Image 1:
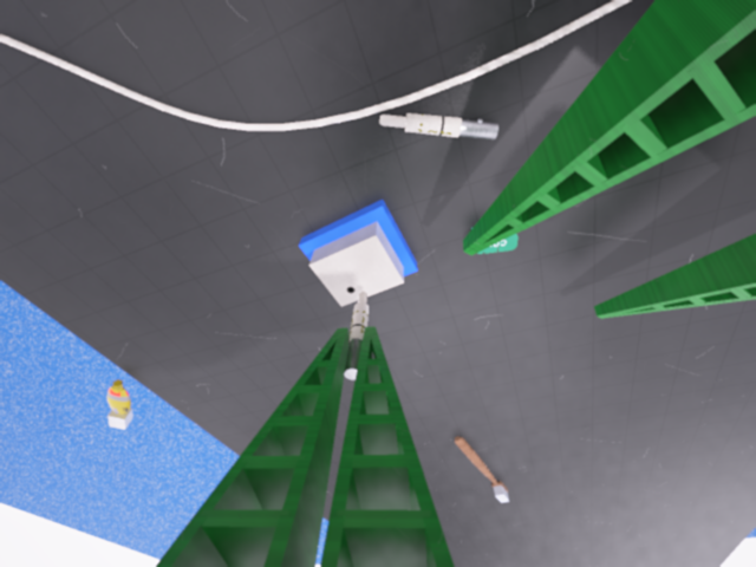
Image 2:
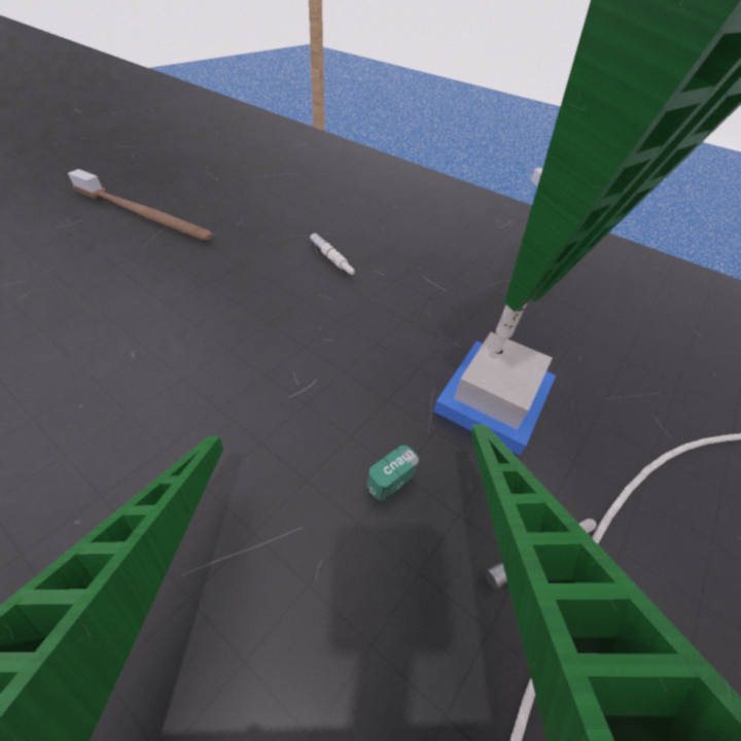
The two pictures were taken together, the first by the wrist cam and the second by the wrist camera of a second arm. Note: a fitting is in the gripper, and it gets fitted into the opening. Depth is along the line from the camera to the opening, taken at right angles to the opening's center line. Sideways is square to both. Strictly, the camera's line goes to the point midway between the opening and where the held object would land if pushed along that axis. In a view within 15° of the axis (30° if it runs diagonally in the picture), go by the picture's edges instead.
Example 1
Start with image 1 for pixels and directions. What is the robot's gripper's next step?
Shift the fitting 7 mm to the left and 4 mm away from the viewer. Then guide it straight in.
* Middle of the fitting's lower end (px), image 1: [363, 293]
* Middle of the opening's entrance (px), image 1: [350, 290]
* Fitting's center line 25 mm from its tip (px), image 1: [358, 328]
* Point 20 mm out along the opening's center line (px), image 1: [346, 316]
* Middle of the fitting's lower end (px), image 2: [496, 350]
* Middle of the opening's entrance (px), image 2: [498, 350]
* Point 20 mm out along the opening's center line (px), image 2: [512, 318]
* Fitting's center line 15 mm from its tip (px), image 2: [507, 325]
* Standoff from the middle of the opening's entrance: 6 mm
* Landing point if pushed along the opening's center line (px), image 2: [491, 360]
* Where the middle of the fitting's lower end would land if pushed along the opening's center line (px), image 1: [364, 285]

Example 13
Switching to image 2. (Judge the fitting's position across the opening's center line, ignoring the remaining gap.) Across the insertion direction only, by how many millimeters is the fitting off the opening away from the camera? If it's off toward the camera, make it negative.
-8 mm
